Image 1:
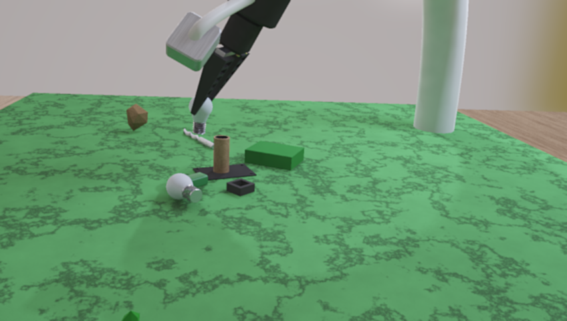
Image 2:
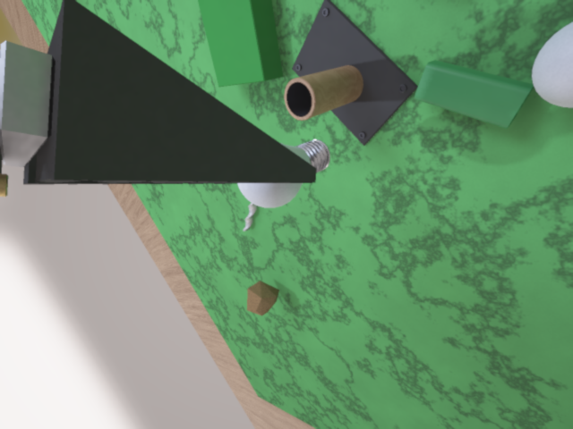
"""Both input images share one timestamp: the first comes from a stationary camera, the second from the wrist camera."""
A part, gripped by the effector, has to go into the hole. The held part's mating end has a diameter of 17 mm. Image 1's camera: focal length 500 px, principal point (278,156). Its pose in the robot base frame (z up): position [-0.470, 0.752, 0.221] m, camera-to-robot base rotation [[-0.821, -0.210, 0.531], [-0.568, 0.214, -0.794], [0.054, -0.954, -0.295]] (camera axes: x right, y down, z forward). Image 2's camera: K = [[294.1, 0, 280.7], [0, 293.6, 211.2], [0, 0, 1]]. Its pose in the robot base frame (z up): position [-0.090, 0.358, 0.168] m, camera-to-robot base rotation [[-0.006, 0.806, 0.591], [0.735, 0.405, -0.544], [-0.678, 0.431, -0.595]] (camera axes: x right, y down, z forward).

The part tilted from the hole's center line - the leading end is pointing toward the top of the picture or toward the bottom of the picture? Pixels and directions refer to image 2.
Down
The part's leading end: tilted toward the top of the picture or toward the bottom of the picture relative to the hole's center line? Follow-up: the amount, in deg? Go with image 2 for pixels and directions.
4° down
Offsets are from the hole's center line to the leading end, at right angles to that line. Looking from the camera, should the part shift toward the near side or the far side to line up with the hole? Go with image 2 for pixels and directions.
Far side
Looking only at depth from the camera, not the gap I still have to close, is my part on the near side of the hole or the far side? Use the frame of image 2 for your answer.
It's on the near side.
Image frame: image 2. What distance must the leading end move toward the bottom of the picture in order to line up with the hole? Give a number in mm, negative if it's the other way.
-30
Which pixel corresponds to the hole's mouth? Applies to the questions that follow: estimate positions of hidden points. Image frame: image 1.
(221,137)
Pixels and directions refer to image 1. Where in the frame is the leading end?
(198,133)
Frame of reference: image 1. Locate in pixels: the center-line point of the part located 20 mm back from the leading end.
(199,118)
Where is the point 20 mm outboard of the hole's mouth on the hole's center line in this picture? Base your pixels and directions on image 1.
(222,122)
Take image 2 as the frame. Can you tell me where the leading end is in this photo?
(318,154)
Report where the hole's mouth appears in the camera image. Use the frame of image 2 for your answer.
(298,100)
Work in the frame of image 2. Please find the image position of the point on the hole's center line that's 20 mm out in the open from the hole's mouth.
(272,108)
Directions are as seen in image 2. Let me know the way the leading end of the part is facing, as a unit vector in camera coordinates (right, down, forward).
[0.70, -0.37, 0.61]
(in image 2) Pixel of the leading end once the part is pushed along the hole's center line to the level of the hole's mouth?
(323,152)
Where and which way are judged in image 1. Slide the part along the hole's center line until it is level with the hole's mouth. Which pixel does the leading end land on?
(198,136)
